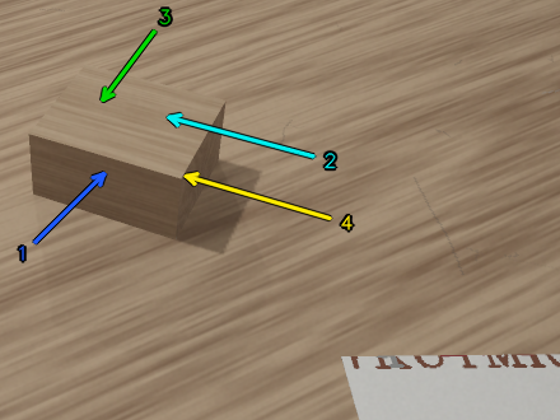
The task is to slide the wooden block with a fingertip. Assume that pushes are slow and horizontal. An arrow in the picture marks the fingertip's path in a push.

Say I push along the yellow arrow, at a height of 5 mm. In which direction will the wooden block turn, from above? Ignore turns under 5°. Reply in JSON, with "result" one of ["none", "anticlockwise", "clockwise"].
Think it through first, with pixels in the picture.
The push goes from (329, 218) to (186, 176).
In the picture, it goes mostly left.
The center of mass is at (128, 147). Projected to the push's height, it's at (127, 159).
The push's line passes through the center of mass.
Pushing left, through the center of mass, slides it with almost no turn.
Answer: {"result": "none"}
